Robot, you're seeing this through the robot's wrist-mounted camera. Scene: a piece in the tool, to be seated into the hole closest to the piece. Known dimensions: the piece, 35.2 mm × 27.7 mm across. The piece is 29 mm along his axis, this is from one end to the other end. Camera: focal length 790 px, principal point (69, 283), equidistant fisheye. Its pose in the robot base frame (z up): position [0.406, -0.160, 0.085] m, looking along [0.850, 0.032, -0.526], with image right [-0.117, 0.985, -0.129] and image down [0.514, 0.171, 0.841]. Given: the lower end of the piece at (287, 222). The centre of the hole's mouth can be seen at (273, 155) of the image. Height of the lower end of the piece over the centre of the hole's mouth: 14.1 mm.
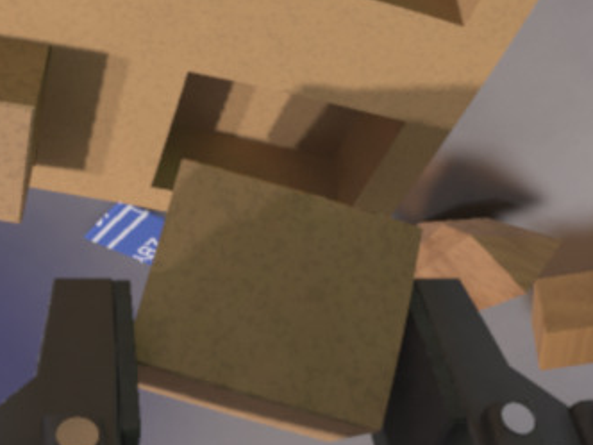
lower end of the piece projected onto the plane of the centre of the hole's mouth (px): (284, 154)
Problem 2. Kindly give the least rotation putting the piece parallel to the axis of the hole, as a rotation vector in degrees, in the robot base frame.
[-8, -20, 0]
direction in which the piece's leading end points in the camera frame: [0.30, -0.93, 0.20]
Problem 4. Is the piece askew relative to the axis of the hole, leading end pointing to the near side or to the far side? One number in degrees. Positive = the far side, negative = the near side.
-16
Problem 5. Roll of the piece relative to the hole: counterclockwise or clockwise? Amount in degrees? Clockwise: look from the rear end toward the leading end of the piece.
8 deg counterclockwise
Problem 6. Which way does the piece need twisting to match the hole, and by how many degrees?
Clockwise, 8°
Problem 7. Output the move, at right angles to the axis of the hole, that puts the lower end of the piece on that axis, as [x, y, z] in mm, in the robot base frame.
[0.8, -1.7, 0.0]
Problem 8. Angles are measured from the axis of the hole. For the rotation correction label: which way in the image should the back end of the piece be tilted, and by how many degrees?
Right, 15°
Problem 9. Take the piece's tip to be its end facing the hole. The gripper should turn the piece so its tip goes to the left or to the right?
So the tip goes to the left.
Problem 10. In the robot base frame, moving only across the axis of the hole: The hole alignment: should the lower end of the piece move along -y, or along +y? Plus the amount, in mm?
1.7 mm -y
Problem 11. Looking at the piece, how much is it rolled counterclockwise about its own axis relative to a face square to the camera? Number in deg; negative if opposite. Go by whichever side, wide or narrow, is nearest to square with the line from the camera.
-6
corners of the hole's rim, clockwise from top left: (187, 71), (406, 121), (340, 224), (150, 187)
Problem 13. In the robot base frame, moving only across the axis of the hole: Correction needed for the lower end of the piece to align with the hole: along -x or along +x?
+x
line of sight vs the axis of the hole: 48 deg
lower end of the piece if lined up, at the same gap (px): (275, 223)
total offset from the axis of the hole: 1.9 mm
